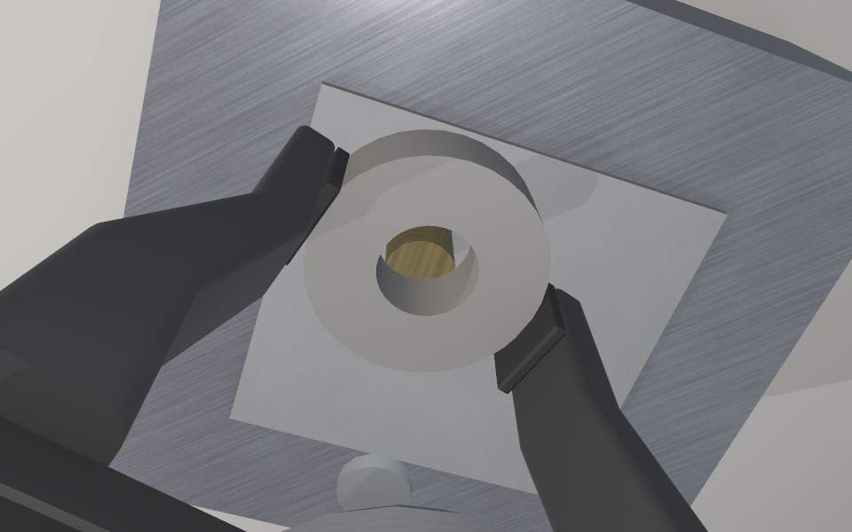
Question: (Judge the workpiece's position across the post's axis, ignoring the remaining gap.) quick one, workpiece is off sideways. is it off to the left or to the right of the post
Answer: to the right

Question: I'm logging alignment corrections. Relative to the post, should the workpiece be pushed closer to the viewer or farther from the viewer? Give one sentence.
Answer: It should be pushed farther from the viewer.

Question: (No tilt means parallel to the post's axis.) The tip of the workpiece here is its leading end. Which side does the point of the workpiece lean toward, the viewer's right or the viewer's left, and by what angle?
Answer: The viewer's left, 2°
